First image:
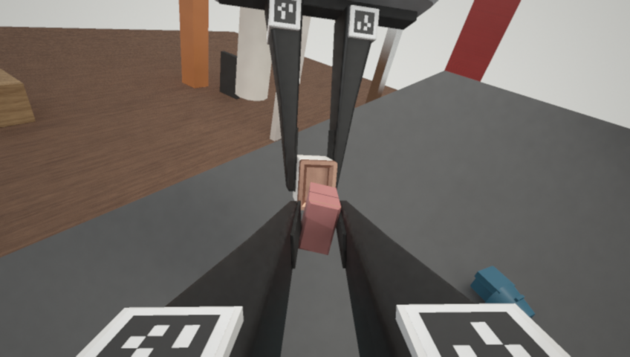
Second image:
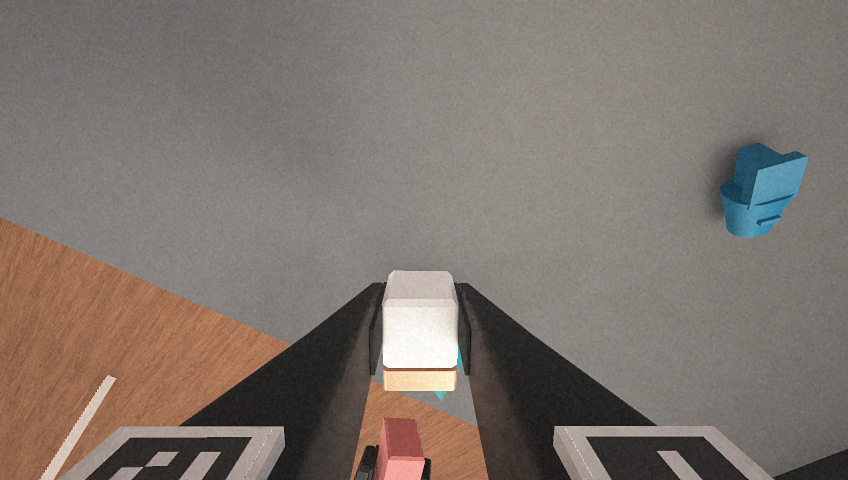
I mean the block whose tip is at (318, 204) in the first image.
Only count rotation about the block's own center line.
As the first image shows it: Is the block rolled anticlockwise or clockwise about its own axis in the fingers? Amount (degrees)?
14° clockwise
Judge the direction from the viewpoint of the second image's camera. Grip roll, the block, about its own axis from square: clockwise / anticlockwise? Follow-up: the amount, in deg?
14° anticlockwise
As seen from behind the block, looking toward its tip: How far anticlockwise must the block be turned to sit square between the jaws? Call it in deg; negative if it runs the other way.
14
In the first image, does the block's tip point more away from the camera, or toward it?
away
